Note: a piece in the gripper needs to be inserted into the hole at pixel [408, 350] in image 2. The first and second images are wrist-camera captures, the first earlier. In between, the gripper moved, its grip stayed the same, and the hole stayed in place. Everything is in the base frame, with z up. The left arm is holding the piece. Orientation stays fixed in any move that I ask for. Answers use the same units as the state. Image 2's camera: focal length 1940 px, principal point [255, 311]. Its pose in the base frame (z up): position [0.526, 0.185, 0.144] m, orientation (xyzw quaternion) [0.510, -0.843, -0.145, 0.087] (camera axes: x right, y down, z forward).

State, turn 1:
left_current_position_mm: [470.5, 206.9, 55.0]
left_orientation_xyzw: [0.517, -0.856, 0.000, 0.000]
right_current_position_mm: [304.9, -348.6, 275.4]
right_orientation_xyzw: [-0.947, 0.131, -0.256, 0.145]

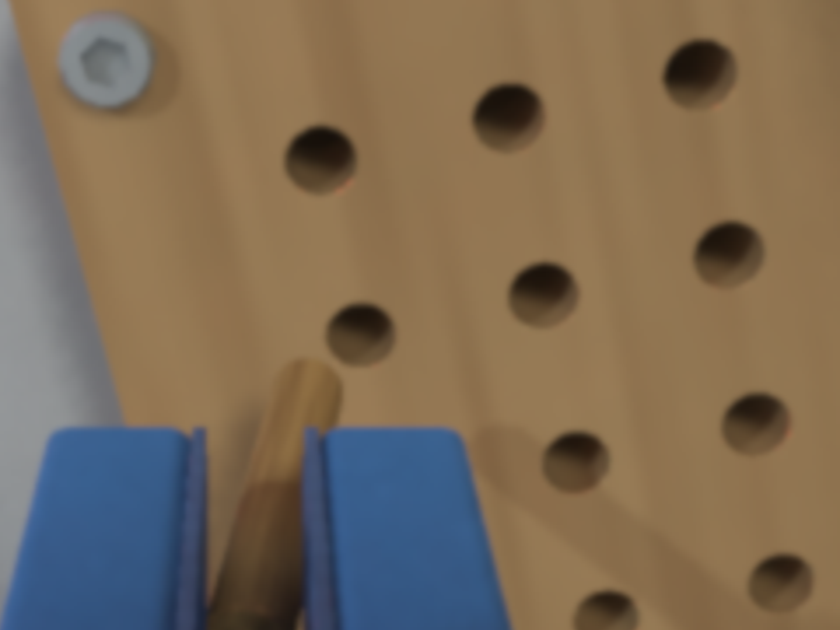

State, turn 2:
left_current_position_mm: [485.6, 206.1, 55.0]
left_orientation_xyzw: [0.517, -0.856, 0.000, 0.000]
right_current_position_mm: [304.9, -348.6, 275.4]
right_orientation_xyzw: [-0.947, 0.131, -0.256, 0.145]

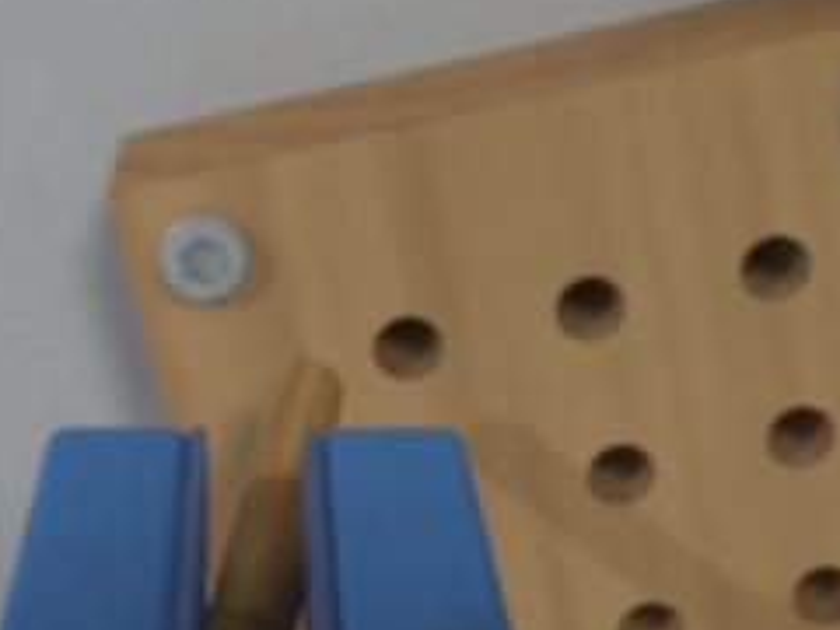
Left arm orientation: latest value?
[0.517, -0.856, 0.000, 0.000]

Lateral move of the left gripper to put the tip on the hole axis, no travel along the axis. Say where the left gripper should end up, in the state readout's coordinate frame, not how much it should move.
[480.3, 200.6, 55.0]

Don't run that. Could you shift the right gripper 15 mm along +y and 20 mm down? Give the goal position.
[304.9, -333.6, 255.4]
